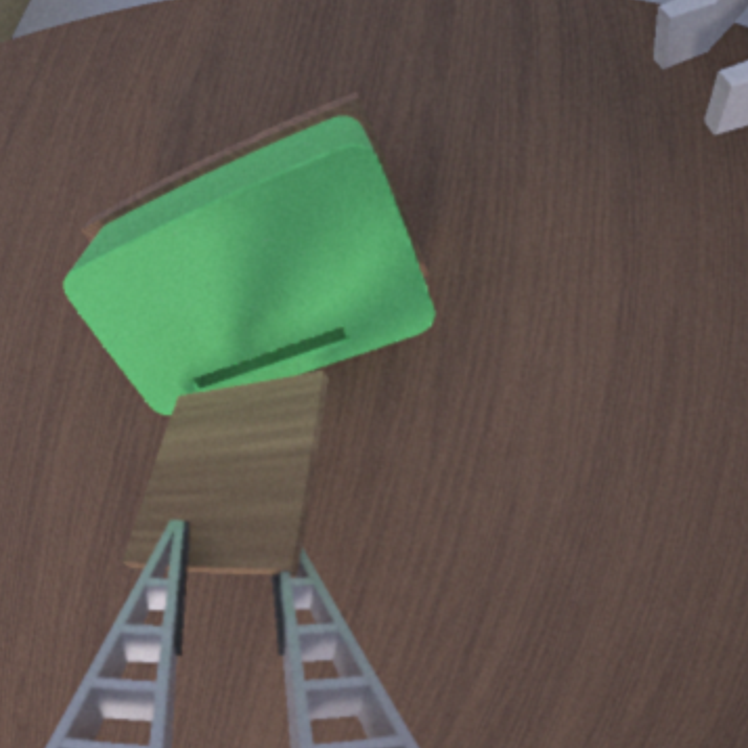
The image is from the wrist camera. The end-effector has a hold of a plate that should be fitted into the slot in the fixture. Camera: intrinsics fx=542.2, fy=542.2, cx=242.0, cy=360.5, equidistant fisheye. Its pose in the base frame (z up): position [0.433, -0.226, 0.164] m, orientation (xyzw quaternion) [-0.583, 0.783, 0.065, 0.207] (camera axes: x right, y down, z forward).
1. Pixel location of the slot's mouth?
(267, 361)

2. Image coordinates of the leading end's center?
(248, 387)

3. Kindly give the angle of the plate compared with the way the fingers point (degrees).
28

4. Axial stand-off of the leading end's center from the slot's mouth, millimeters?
7 mm

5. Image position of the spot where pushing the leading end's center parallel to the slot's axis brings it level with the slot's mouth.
(250, 370)

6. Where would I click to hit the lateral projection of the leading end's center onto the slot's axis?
(265, 378)

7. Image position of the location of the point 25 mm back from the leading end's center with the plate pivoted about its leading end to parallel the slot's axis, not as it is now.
(239, 457)

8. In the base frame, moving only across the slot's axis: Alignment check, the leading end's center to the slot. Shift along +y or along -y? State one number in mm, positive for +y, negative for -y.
-6

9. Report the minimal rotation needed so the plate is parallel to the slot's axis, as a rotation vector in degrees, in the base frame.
[8, 8, 9]

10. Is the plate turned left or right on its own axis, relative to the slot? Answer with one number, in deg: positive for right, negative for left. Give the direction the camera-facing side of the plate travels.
0

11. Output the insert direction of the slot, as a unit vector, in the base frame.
[0.75, 0.00, -0.66]

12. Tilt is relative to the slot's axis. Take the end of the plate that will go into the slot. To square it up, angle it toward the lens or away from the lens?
Away from the lens

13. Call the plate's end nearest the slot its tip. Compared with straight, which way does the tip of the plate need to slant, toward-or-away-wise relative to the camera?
Away from the camera

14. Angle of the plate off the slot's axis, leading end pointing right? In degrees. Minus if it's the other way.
6

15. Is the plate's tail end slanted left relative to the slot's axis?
yes

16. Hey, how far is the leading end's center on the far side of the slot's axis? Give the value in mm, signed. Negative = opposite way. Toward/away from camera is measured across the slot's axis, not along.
4

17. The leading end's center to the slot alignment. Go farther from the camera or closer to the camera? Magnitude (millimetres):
4 mm closer

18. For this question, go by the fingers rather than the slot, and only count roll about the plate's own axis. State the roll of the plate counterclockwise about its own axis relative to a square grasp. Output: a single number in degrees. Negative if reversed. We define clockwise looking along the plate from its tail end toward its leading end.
30

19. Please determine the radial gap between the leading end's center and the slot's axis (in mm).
6
